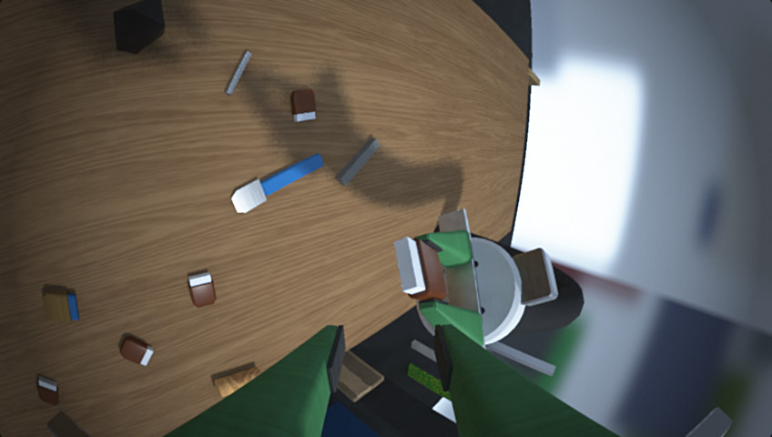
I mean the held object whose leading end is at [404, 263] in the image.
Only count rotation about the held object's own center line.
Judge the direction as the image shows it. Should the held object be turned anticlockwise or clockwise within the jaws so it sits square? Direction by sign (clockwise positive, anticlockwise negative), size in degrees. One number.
7
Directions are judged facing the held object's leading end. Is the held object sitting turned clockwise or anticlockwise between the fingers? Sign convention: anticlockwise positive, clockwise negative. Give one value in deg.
7
